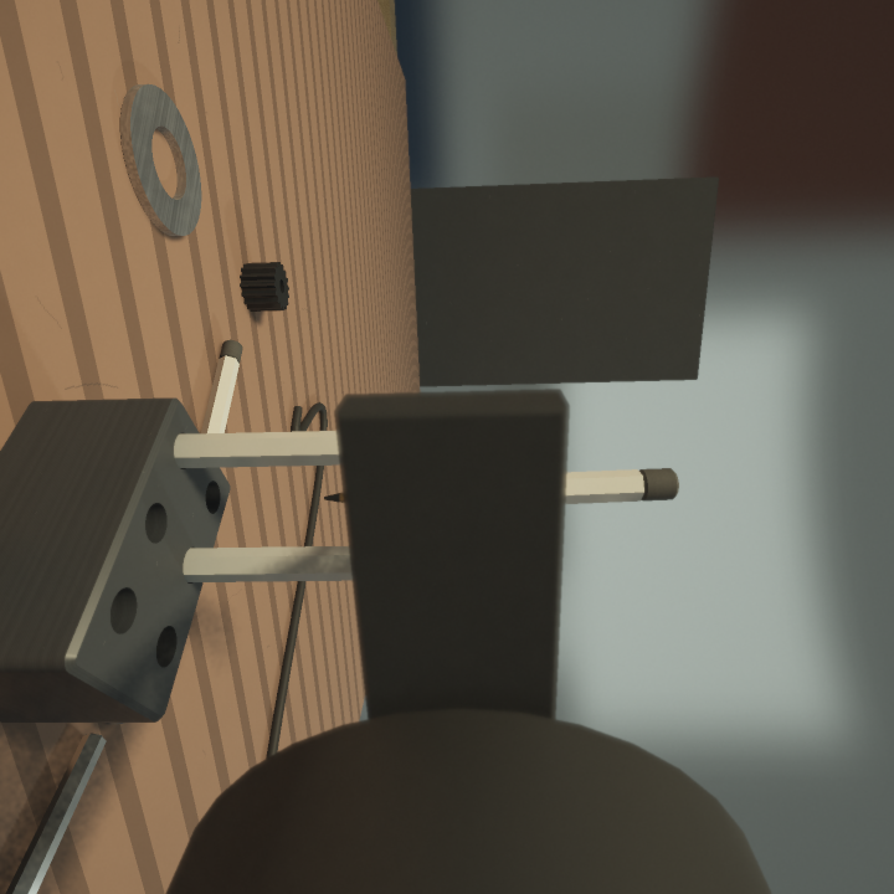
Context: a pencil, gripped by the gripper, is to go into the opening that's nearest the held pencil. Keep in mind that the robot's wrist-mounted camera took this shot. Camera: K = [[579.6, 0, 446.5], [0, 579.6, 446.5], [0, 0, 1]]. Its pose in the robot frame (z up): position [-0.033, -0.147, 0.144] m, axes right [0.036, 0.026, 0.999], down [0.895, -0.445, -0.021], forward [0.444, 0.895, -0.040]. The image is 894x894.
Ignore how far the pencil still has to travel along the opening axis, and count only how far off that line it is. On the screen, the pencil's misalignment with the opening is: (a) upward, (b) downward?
(b) downward
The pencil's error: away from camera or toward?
Toward the camera.
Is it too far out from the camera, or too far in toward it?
Too far in toward the camera, 4.6 mm.
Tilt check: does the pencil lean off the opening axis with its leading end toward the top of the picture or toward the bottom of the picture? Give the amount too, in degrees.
1 deg down
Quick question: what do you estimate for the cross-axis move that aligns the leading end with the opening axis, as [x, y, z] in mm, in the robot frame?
[1.6, 4.4, 0.0]
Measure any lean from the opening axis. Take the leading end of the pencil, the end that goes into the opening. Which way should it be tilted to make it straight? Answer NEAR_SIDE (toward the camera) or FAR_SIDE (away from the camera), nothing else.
FAR_SIDE
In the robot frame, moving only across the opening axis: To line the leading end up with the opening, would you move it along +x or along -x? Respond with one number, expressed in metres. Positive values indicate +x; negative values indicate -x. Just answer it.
+0.0016
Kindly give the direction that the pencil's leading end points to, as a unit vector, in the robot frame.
[-0.01, -0.06, -1.00]
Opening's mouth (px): (213, 497)
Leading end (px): (324, 498)
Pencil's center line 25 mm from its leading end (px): (406, 494)
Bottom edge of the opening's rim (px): (212, 513)
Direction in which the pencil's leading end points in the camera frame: [-1.00, 0.04, -0.01]
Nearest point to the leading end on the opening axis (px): (328, 495)
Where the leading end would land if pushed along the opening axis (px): (206, 500)
